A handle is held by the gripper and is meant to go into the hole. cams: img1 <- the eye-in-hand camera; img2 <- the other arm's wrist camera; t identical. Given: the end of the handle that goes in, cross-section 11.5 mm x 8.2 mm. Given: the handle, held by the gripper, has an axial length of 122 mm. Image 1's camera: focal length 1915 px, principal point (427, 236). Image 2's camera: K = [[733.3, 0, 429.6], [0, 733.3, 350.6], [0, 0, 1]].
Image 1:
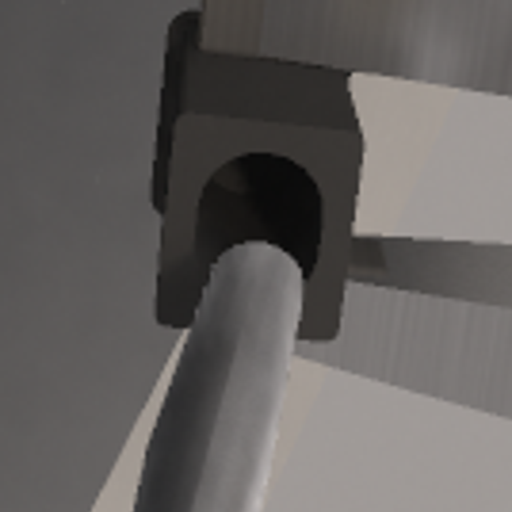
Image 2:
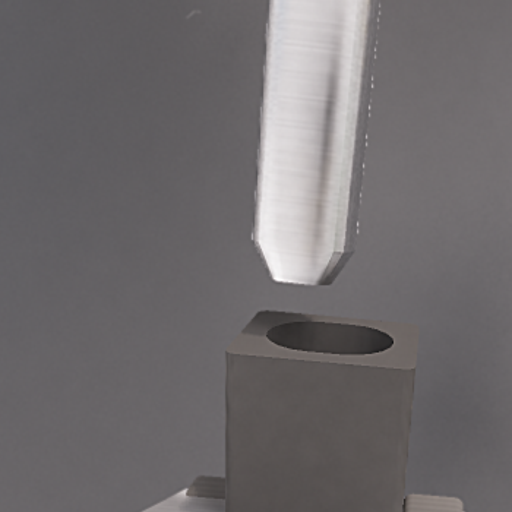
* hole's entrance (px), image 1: (258, 230)
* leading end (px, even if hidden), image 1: (255, 292)
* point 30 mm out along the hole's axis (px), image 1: (267, 354)
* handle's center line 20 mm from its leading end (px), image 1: (234, 370)
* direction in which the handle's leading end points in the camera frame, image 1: [0.00, -0.27, 0.96]
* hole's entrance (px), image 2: (330, 337)
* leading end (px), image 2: (301, 280)
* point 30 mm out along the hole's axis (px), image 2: (345, 57)
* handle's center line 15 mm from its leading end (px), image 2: (312, 142)
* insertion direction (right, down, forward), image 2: [-0.09, 0.94, 0.32]
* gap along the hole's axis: 6.3 mm
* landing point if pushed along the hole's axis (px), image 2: (299, 334)
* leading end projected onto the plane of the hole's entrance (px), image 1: (254, 268)
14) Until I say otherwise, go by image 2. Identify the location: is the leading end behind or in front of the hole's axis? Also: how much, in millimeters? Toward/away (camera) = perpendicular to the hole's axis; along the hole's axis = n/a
0.5 mm behind
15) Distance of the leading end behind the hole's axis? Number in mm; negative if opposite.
0.5
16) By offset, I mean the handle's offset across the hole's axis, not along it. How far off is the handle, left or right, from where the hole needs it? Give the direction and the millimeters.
3.6 mm left
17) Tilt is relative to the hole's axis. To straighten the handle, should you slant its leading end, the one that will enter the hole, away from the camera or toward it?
away
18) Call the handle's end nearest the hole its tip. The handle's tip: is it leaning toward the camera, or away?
toward
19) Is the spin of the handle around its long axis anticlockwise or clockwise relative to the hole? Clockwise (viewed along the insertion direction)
clockwise
